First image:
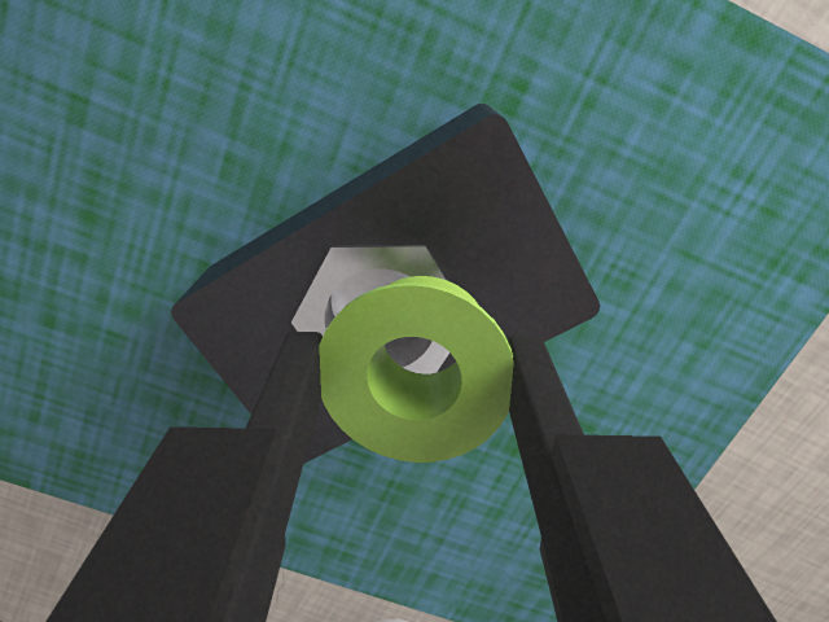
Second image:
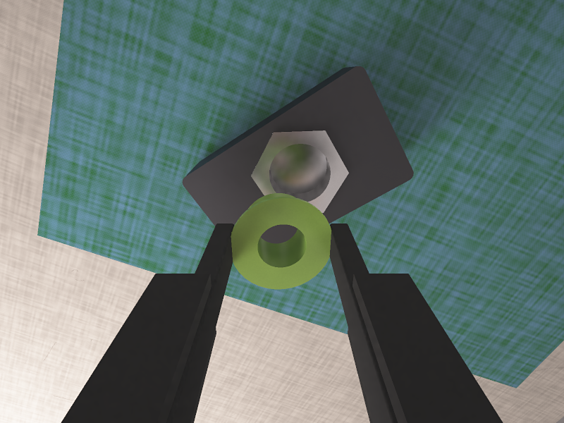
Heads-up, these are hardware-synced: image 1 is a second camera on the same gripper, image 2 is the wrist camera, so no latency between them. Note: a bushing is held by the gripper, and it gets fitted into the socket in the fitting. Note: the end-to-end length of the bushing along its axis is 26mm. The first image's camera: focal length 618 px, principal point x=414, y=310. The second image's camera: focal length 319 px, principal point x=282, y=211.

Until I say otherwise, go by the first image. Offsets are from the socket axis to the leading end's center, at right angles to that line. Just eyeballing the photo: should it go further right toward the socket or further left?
It should go further left.
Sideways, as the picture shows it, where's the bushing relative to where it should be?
Too far right
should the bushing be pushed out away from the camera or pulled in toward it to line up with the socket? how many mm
pushed out away from the camera, 16.7 mm
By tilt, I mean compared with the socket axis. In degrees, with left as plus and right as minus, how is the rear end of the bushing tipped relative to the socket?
+6°
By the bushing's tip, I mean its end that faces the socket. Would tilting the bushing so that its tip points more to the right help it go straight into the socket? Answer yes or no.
no
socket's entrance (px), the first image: x=380, y=321
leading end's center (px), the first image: x=423, y=337
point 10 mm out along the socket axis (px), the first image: x=379, y=333
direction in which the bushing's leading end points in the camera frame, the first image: [0.11, -0.39, 0.91]
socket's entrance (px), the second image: x=299, y=174
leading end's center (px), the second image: x=277, y=224
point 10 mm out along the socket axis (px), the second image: x=300, y=178
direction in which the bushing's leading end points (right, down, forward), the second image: [-0.11, -0.39, 0.91]
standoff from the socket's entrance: 4.59 cm
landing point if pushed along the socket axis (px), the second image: x=278, y=196
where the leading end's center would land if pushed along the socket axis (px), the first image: x=422, y=282
